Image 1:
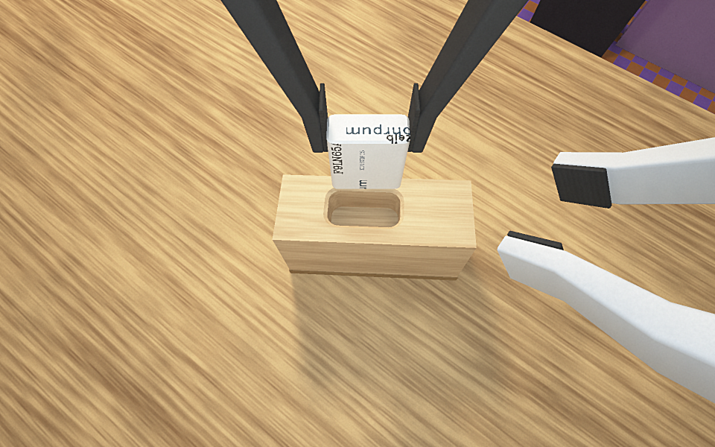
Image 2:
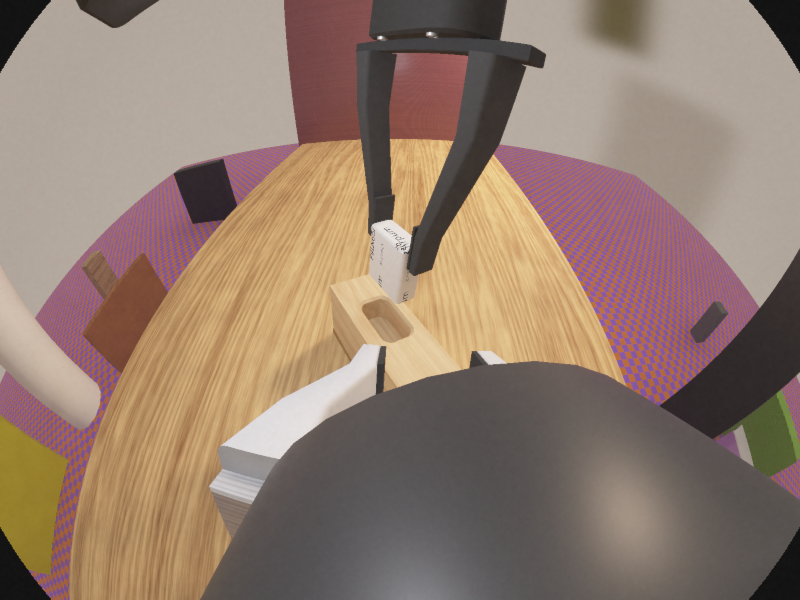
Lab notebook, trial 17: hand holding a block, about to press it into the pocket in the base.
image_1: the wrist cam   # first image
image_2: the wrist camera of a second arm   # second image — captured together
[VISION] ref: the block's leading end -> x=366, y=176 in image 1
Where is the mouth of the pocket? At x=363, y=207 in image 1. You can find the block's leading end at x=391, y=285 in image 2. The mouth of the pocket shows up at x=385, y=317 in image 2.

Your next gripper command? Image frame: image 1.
Turn the block 3 deg clockwise, as seen from its back end. Then slide it straight in.

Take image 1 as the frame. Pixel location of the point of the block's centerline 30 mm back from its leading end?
x=367, y=139

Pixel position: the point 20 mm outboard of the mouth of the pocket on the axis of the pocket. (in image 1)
x=363, y=188

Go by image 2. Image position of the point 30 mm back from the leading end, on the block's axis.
x=395, y=246

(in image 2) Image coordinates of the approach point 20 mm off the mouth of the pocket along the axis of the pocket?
x=387, y=296

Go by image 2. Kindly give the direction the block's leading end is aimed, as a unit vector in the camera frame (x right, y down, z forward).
[-0.11, 0.71, 0.70]

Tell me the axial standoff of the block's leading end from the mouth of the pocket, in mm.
30.9 mm

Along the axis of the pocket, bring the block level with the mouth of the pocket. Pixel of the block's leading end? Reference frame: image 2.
x=387, y=318

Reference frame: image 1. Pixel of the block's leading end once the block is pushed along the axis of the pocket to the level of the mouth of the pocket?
x=366, y=206

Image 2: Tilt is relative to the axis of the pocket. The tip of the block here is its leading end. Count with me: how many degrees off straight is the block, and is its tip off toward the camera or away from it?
2 degrees, away from the camera.

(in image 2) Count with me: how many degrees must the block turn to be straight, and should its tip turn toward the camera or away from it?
2 degrees, toward the camera.
